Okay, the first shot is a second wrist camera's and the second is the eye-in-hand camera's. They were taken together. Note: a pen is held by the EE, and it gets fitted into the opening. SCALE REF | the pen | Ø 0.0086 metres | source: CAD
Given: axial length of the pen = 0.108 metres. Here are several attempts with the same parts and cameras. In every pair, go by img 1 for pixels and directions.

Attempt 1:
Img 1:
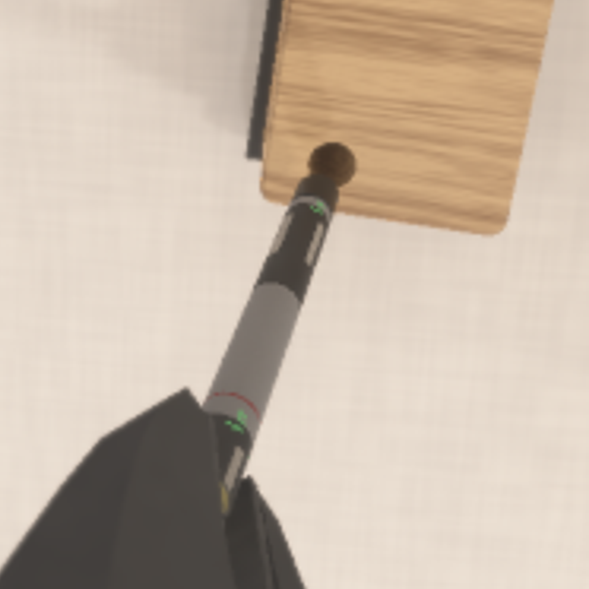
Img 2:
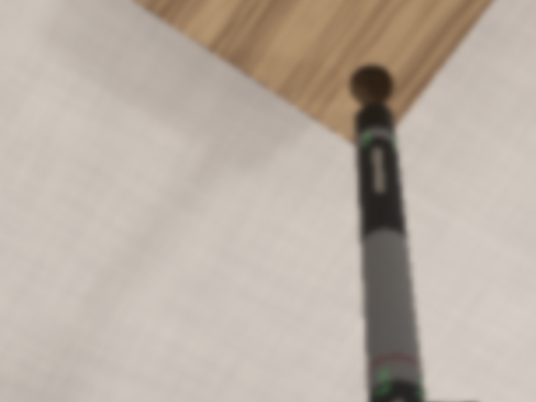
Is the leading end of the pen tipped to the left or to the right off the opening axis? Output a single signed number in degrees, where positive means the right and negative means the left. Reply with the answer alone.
+12
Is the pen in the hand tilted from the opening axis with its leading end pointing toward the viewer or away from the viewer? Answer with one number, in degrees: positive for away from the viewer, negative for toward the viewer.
-6

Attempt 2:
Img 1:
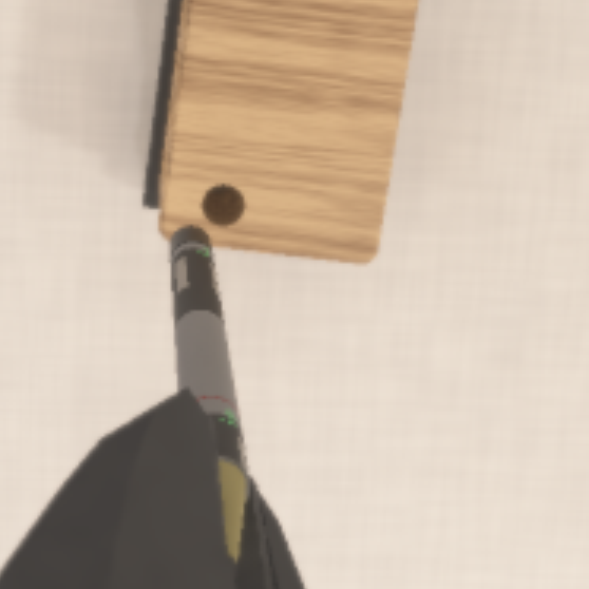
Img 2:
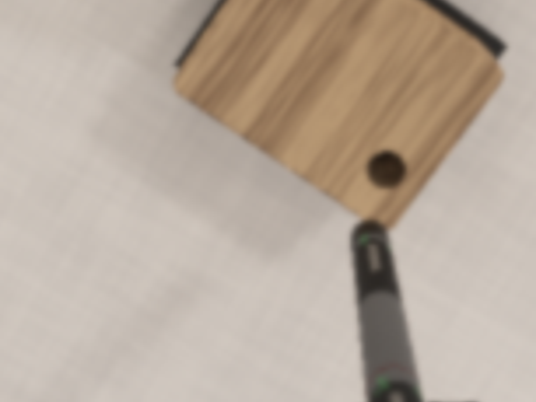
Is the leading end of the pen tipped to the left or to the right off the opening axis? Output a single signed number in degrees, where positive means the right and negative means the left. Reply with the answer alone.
-1
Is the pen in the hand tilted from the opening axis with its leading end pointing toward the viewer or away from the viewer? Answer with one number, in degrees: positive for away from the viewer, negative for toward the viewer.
-2

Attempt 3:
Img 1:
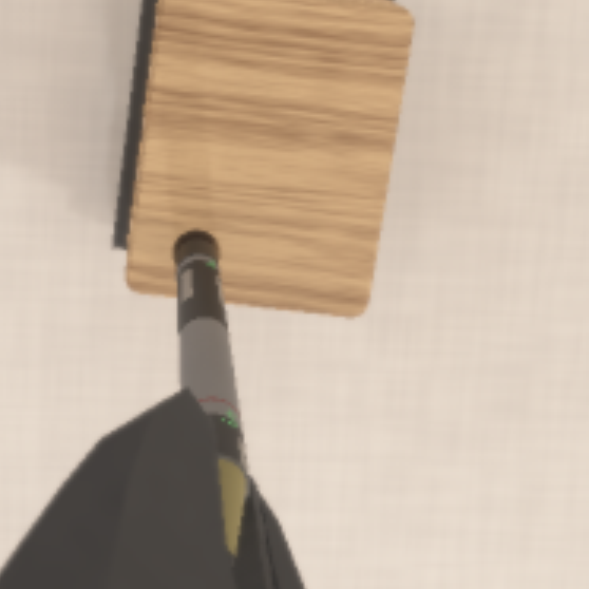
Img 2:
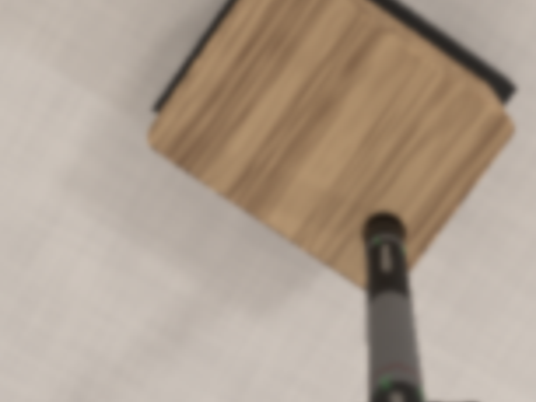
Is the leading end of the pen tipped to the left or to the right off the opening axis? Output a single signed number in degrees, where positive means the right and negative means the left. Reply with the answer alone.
0
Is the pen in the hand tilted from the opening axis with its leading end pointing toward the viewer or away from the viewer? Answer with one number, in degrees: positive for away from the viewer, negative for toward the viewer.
0
